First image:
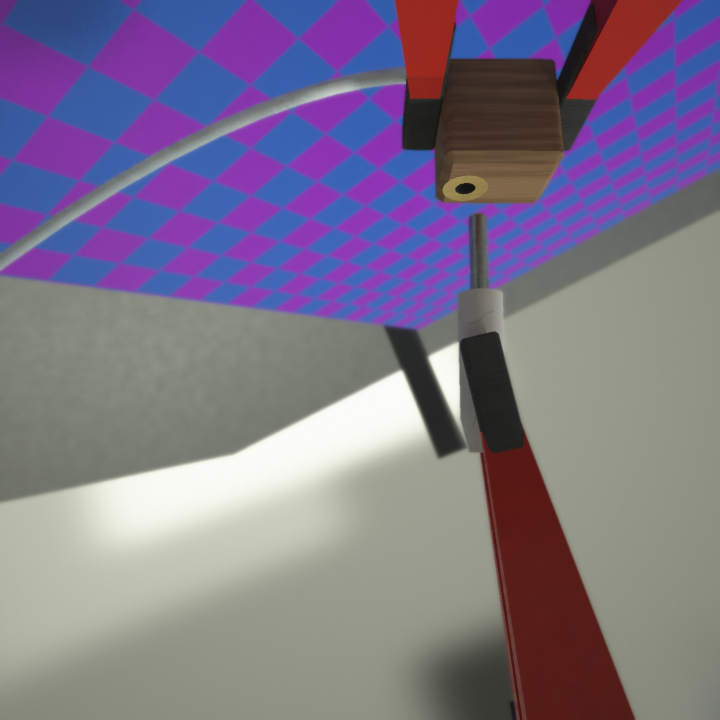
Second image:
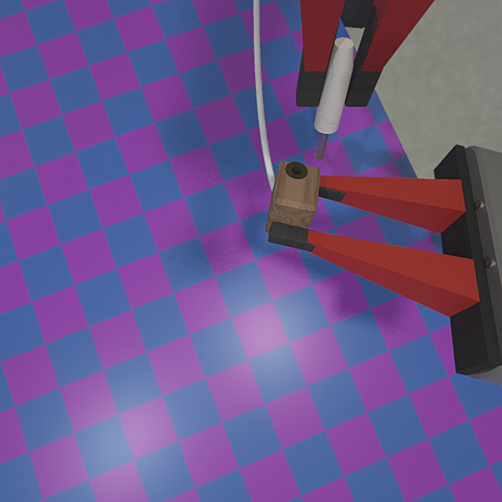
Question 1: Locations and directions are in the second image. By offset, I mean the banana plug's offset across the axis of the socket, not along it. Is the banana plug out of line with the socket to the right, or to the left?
right
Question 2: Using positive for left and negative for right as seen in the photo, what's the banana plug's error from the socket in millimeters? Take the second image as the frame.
-7.8 mm
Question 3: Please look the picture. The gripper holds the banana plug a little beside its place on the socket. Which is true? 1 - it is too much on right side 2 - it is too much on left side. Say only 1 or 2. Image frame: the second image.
1
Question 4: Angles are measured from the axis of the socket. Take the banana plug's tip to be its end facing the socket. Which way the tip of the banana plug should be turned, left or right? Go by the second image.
It should be turned to the left.
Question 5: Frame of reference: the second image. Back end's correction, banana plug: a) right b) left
a
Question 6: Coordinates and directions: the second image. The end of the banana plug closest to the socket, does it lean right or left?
It leans right.
